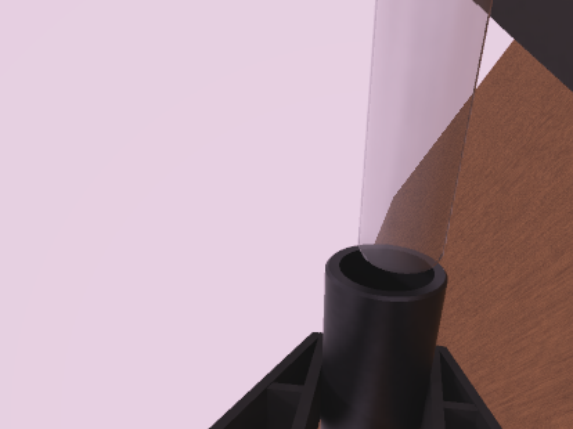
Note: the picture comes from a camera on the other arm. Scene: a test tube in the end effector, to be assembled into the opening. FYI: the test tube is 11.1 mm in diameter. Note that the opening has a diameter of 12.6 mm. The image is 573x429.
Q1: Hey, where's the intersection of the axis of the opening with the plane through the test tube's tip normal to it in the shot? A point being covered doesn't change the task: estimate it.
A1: (389, 250)
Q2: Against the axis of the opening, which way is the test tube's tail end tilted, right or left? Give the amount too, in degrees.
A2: right, 1°
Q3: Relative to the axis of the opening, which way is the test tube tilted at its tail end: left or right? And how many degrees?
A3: right, 1°
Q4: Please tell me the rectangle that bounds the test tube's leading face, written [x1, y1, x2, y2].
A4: [361, 234, 438, 273]
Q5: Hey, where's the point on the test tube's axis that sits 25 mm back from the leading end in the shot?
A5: (431, 17)
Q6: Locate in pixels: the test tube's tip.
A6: (400, 252)
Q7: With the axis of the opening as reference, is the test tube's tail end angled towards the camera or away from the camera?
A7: towards
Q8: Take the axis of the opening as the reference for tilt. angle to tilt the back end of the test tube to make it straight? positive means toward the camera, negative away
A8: -5°
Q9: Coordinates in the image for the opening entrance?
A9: (387, 268)
